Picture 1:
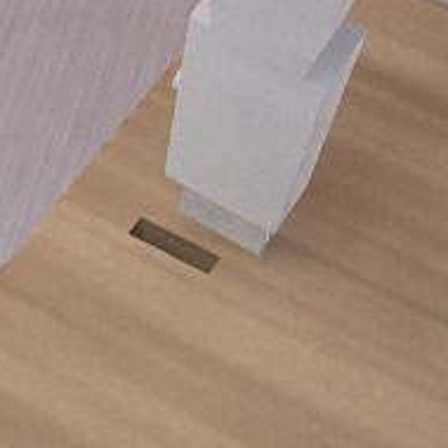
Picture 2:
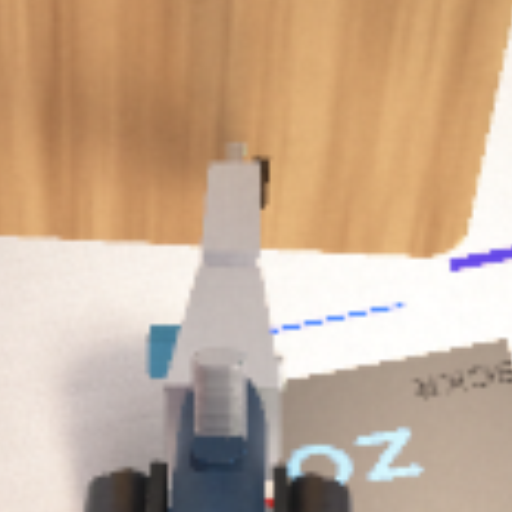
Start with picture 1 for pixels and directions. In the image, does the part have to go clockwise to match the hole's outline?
Yes.
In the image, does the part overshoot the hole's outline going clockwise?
No.
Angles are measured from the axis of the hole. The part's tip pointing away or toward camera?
away
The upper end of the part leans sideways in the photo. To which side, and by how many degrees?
Right, 8°
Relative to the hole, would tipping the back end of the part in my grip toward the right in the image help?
No
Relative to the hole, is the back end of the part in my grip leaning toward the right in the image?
Yes
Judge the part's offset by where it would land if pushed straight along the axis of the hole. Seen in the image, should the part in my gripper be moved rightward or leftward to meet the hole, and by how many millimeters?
Leftward, 4.1 mm
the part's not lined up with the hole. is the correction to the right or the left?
to the left
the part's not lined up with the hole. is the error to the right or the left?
to the right
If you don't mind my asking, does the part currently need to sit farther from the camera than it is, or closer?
closer
